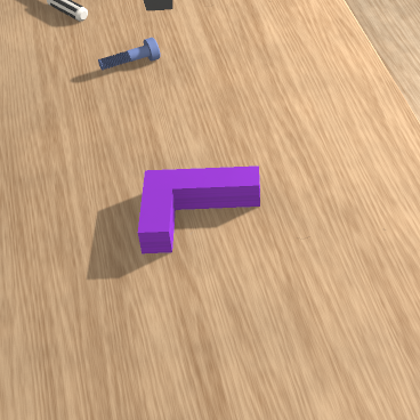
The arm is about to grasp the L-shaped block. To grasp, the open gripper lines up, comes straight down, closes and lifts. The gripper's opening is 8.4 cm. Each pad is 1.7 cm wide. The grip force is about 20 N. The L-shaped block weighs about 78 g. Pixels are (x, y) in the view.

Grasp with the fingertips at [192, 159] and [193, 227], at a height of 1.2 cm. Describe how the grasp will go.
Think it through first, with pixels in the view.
Way in: clear.
The fingers overlap it by 1.2 cm from their tips.
Width at the pads: 2.4 cm
Once gripped, the pads press on it head-on.
Weight: about 78 g
Center of mass: [187, 199], 1.3 cm horizontally from the middle of where it's gripped
The pads can hold that.
Answer: It's held firmly, and lifts cleanly.
